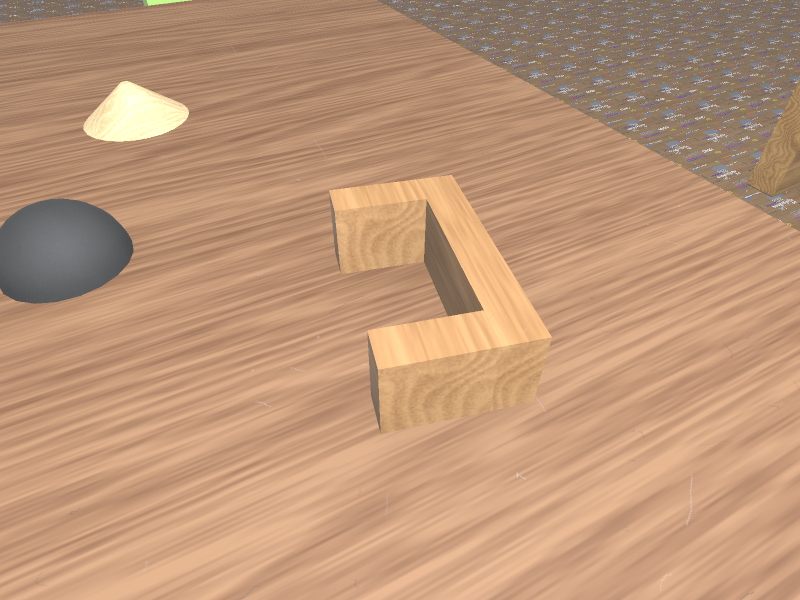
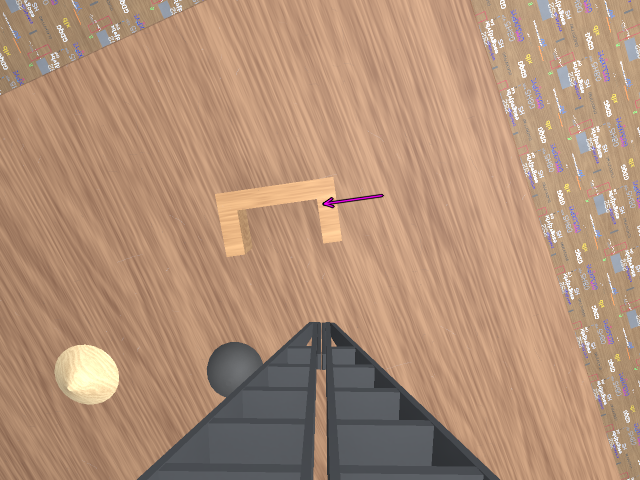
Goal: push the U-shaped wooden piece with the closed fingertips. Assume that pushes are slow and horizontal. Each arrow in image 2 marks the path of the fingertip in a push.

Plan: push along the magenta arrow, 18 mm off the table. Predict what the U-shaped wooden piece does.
It slides along with almost no turn.
